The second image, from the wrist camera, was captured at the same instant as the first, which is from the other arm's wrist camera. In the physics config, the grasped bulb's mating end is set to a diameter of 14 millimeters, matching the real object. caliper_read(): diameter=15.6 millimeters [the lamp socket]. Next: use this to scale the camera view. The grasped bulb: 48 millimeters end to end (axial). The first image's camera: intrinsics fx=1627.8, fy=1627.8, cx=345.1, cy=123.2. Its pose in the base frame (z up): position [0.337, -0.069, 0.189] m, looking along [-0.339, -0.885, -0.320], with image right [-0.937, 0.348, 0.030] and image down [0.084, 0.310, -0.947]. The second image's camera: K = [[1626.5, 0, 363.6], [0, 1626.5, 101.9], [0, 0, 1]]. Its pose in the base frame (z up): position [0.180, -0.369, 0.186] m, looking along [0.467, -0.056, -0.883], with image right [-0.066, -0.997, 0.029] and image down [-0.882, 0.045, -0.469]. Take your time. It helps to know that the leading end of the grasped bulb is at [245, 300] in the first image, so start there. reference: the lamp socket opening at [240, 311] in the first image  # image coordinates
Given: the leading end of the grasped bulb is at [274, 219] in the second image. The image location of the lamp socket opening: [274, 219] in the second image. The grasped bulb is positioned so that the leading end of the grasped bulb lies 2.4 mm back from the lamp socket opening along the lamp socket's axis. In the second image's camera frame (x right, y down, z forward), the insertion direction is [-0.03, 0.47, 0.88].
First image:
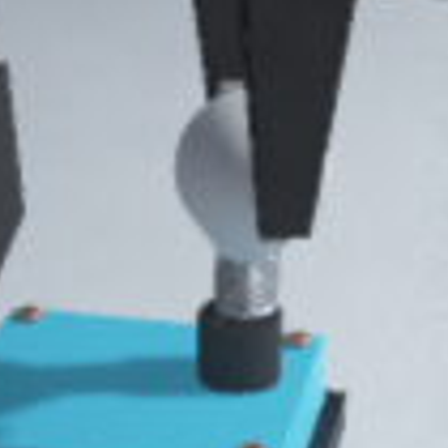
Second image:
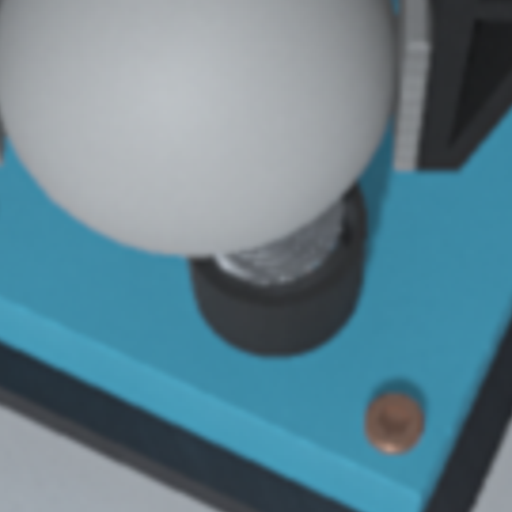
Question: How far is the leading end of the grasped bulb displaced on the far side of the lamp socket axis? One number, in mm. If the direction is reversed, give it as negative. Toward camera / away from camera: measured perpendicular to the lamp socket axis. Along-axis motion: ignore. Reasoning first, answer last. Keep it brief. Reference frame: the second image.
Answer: The second image: lower end at [274, 219], lamp socket at [274, 219]
The first image: lower end at [245, 300], lamp socket at [240, 311]
Let g be the gap along the axis, d the offset away from the second image's camera, and s the offset to the right in the second image
s ≈ -0.1 mm
In the second image it looks 0.0 mm out along the axis: 0.41 g + 0.91 d = 0.0
In the first image it looks 2.3 mm out along the axis: 0.9 g - 0.13 d + 0.41 s = 2.3
Solving: g = 2.4 mm, d = -1.1 mm
So: -1.1
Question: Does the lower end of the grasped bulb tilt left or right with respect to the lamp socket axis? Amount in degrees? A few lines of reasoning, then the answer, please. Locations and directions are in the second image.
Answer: Lower end at [274, 219]
30 mm back along its center line: [204, 67]
If it were straight, that would be at [266, 66]
The difference has a component of 62.4 px left
At about 12.58 px/mm, that's 62.4 / 12.58 = 5.0 mm
Its upper end leans asin(5.0 / 30) = 10° that way, so its lower end points right
So: right, 10°
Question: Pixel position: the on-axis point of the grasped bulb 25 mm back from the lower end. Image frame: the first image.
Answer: [250, 199]
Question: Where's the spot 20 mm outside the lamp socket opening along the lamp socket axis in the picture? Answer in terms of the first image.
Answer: [241, 224]
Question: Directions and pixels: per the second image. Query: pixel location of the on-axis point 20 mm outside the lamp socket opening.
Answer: [270, 125]
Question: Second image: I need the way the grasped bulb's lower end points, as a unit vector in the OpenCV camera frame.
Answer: [0.14, 0.47, 0.87]
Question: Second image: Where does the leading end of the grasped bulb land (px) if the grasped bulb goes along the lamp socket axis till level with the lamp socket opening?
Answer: [274, 229]
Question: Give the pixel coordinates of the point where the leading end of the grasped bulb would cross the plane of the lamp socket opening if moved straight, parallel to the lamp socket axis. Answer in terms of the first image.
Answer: [245, 311]
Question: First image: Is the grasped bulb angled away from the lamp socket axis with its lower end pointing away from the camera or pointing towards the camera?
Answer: away
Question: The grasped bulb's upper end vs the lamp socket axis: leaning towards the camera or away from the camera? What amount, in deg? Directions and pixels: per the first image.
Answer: towards, 9°
